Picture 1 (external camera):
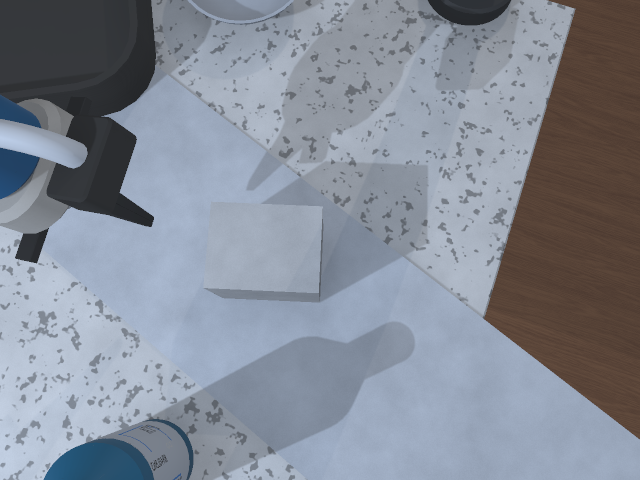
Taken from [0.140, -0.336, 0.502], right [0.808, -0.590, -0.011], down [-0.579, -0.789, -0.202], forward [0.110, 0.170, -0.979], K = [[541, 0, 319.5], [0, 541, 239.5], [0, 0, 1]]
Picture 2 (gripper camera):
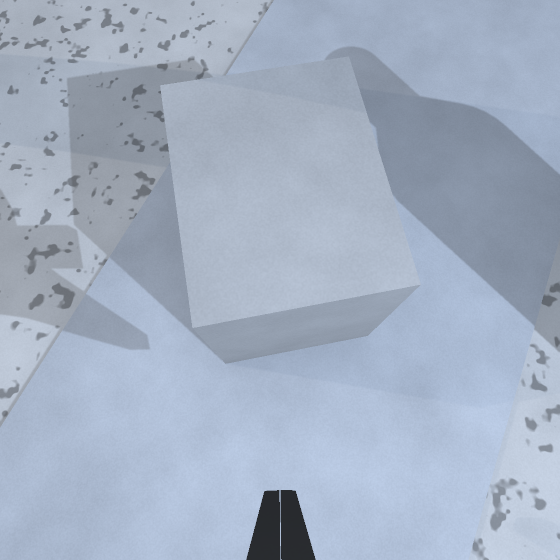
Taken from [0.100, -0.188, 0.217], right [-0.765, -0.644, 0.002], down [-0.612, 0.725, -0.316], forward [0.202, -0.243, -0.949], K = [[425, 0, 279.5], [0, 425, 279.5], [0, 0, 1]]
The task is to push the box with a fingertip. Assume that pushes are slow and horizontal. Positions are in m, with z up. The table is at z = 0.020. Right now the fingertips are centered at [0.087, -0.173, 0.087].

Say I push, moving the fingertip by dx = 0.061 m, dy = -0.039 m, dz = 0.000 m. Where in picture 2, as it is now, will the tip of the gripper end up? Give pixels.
[213, 261]

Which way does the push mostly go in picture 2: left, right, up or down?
up

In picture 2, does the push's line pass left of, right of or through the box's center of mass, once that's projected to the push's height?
Left of it

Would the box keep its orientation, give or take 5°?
No.

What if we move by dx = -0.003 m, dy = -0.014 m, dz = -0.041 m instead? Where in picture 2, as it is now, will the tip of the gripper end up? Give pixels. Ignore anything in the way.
[309, 454]

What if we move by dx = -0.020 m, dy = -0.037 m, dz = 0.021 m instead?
[441, 440]

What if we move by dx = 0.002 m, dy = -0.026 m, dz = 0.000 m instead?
[331, 415]
